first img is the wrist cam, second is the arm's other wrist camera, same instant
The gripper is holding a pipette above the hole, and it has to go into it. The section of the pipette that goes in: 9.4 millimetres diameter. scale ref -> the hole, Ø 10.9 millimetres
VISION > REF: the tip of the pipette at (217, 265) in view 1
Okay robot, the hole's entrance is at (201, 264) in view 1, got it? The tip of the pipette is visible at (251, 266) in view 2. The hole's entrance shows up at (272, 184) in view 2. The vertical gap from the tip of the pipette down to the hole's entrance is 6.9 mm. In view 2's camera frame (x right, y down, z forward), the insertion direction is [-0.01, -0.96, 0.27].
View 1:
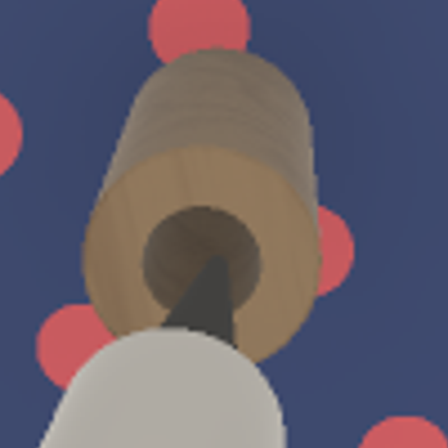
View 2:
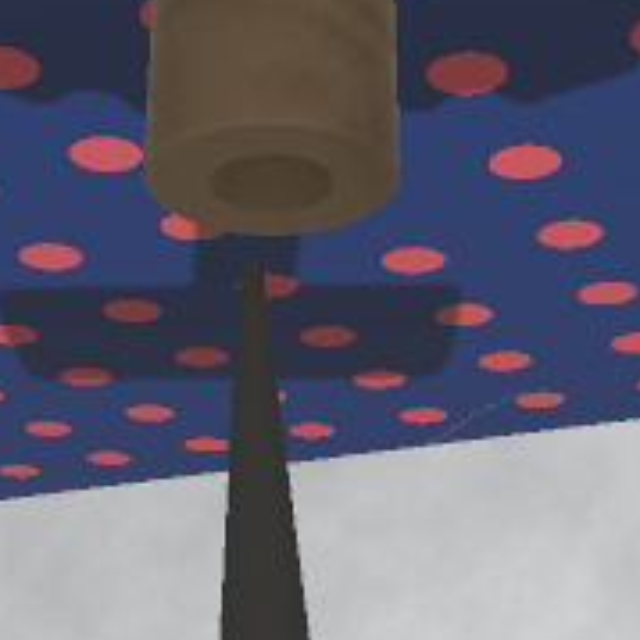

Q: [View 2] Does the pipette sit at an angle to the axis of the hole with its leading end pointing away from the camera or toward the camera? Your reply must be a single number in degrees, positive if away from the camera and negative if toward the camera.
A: -2
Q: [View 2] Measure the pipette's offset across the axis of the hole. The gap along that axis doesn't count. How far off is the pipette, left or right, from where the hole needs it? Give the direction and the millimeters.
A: 1.7 mm left
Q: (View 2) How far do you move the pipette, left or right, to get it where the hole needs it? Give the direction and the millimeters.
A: 1.7 mm right
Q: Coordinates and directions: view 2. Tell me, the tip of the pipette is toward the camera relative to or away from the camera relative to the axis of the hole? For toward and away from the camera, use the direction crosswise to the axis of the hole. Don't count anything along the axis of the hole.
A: Away
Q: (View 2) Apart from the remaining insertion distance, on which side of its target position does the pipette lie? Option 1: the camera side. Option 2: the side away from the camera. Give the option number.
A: 2
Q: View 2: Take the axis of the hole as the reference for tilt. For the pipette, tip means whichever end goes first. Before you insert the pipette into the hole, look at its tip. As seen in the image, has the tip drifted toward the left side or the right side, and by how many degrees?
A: The left side, 2 degrees
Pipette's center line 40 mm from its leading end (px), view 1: (177, 412)
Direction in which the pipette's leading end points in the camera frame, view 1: [0.02, -0.24, 0.97]
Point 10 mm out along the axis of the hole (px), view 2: (271, 291)
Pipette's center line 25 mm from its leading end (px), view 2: (261, 557)
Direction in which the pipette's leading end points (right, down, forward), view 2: [-0.04, -0.97, 0.22]
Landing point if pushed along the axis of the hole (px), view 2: (252, 194)
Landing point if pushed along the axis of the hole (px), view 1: (220, 243)
